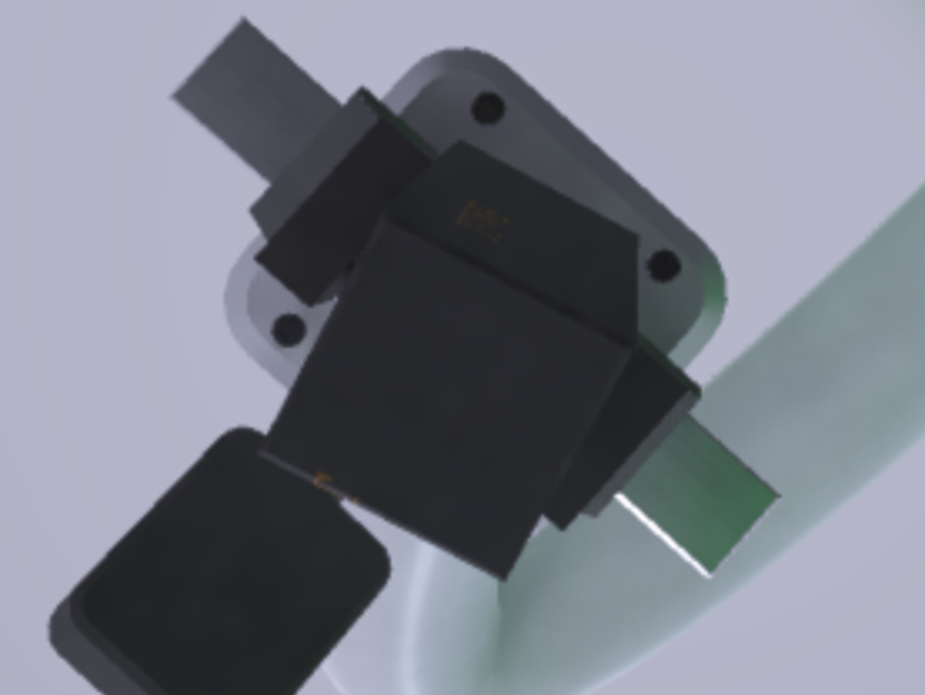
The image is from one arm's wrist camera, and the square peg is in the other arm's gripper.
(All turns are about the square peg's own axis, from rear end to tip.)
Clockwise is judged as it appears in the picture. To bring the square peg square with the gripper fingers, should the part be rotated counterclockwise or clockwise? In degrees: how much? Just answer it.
clockwise, 13°

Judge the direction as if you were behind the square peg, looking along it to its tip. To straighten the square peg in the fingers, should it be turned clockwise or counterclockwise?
counterclockwise

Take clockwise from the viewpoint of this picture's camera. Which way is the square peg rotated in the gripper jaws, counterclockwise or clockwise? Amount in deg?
counterclockwise, 13°
